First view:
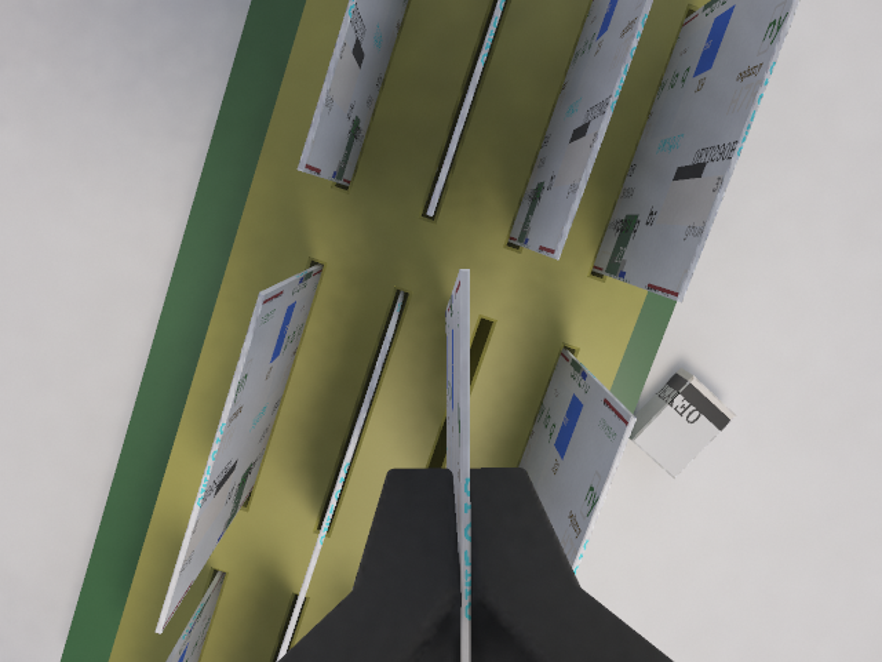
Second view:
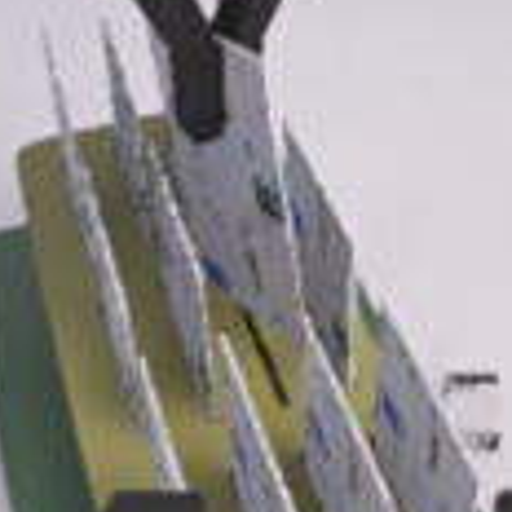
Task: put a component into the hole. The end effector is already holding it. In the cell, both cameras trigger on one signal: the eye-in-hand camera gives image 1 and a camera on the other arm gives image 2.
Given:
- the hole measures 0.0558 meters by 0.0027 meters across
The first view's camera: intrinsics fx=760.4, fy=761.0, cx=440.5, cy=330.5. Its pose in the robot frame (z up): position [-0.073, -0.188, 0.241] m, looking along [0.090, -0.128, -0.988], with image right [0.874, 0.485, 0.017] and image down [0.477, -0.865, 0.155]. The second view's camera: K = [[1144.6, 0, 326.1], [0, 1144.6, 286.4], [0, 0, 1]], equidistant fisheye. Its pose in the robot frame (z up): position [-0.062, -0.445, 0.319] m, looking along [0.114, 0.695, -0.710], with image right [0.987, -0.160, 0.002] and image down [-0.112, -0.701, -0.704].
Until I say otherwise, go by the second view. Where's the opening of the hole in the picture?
[254, 331]

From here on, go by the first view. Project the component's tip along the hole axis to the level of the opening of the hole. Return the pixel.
[447, 431]

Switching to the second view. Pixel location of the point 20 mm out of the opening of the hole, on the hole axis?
[251, 281]

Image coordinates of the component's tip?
[251, 310]

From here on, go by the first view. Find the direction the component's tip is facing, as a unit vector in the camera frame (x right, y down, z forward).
[-0.01, 0.02, 1.00]

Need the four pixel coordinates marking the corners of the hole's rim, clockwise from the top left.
[481, 317], [493, 322], [408, 560], [397, 556]

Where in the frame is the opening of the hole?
[444, 441]

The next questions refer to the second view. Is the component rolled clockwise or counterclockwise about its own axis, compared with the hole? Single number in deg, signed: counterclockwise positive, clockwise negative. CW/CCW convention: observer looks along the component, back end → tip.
+18.9

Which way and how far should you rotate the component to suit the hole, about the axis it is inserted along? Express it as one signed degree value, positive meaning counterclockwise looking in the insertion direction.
-18.9°

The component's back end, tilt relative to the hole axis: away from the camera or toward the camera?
Away

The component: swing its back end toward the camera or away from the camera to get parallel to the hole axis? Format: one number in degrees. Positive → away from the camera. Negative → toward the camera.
-8.1

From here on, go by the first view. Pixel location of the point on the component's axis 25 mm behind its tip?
[451, 458]

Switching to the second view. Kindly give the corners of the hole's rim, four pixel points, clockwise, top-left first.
[222, 267], [231, 265], [290, 404], [280, 406]

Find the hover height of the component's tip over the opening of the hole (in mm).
6.1 mm

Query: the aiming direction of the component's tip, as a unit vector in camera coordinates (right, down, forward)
[0.11, 0.79, 0.61]

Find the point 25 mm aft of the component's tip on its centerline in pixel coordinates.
[237, 237]

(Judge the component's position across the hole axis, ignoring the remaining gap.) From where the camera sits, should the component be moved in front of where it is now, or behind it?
in front

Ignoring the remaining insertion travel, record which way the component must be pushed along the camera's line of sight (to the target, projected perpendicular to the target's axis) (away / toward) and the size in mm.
Toward, 2.3 mm

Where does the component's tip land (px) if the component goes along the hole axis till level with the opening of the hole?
[252, 326]

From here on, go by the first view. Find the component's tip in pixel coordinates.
[448, 440]

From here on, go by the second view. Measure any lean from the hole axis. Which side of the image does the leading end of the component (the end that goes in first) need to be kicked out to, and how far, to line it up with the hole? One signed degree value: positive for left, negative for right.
5.7°

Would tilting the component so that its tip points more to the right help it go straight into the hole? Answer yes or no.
no
